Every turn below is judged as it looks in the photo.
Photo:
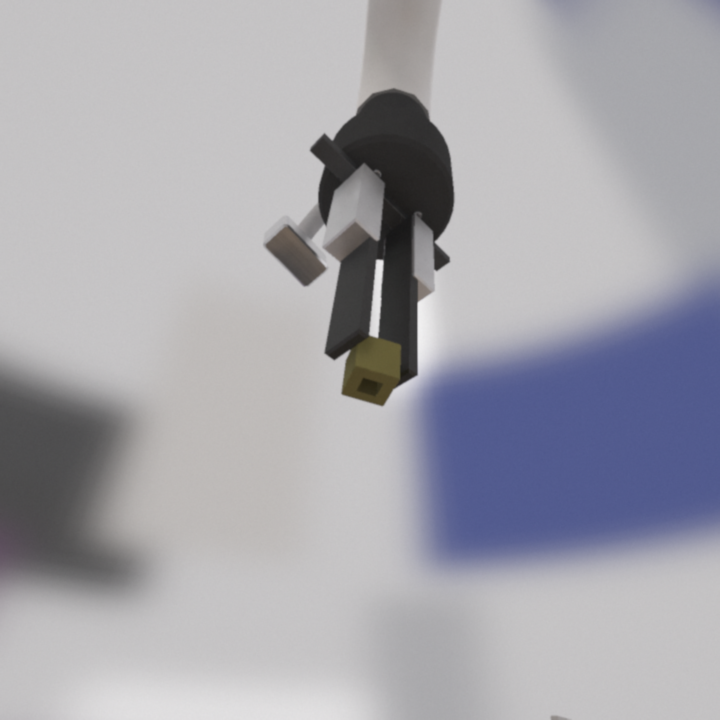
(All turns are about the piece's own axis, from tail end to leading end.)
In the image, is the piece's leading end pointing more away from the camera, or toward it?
toward
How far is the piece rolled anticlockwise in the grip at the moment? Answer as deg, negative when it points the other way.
25
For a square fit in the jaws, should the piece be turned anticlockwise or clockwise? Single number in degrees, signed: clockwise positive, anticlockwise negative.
25
